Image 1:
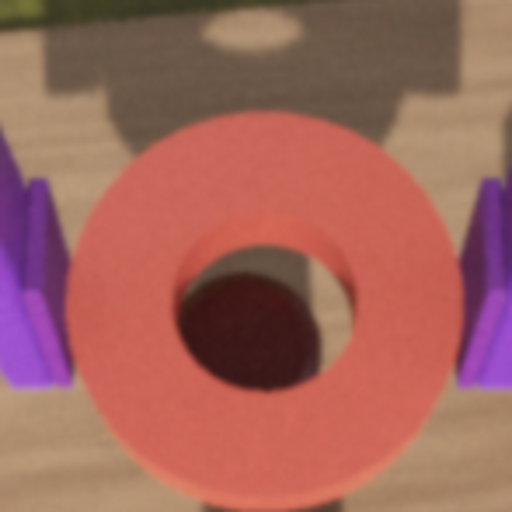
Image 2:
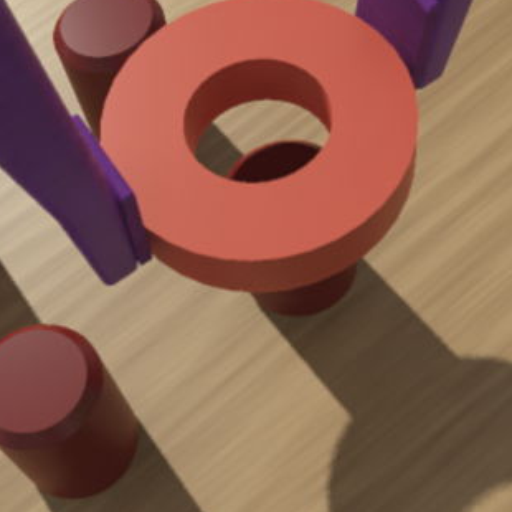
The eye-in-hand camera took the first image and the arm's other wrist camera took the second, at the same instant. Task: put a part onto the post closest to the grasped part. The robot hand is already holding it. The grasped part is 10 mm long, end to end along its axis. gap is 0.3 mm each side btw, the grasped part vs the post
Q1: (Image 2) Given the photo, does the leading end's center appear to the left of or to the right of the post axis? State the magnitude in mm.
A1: 2.4 mm left
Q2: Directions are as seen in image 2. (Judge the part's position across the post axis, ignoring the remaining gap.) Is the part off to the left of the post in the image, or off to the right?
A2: It's off to the left.
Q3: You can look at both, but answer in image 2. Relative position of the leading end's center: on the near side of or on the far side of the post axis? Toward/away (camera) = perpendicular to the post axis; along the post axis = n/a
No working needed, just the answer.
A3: Near side
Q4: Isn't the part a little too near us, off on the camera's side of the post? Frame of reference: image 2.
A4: Yes
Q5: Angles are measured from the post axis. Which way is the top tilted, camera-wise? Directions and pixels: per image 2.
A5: Toward the camera.
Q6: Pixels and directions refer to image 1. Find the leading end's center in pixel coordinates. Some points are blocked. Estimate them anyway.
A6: (264, 327)
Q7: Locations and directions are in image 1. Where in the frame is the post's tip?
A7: (243, 346)
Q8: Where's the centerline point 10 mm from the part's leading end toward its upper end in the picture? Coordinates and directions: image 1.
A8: (264, 301)
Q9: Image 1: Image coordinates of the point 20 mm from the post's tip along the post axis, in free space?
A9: (240, 307)
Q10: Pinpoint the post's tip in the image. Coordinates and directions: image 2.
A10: (284, 184)
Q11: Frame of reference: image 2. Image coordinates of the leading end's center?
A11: (263, 158)
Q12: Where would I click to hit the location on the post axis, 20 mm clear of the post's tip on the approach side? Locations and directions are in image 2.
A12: (270, 105)
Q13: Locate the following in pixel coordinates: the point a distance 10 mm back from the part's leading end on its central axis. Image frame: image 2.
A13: (257, 119)
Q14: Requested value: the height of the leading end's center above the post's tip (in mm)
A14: 9.8
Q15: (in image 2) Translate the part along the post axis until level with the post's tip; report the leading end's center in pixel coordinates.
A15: (270, 194)
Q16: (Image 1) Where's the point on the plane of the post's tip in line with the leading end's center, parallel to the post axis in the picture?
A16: (264, 345)
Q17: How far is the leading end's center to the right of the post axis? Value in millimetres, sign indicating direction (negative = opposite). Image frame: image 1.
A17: 2.8
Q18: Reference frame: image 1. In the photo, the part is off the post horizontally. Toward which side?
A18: The right side
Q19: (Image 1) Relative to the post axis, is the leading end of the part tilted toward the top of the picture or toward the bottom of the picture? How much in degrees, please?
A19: 3 degrees down
